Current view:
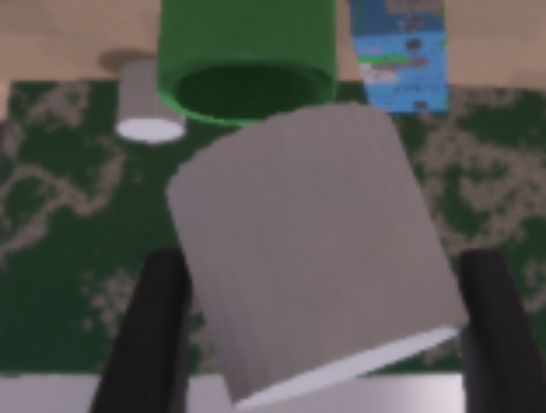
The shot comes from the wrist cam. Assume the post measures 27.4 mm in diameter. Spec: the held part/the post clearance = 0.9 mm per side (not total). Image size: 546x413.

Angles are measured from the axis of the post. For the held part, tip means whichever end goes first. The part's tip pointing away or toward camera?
away

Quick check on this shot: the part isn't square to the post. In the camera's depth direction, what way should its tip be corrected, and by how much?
Toward the camera, 4°

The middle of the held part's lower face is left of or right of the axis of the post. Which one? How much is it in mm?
Right, 5.2 mm

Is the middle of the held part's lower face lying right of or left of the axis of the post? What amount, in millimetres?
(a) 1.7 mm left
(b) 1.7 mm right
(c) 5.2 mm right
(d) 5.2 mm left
c

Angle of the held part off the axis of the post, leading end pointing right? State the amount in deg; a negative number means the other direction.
-18

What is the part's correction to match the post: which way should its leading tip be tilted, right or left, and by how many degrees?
Right, 18 degrees

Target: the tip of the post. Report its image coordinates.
[246, 95]

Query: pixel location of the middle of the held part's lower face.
[280, 161]

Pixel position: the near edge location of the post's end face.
[244, 58]

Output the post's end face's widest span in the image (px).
175 px

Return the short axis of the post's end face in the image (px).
66 px

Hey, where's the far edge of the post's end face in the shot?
[247, 125]

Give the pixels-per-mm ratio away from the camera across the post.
2.5

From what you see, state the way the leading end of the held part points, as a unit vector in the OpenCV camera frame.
[-0.33, -0.92, 0.22]

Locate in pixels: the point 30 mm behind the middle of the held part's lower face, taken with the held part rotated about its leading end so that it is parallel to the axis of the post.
[281, 369]

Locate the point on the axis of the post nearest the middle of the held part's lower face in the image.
[244, 162]

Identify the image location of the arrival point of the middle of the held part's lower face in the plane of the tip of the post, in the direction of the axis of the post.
[280, 94]
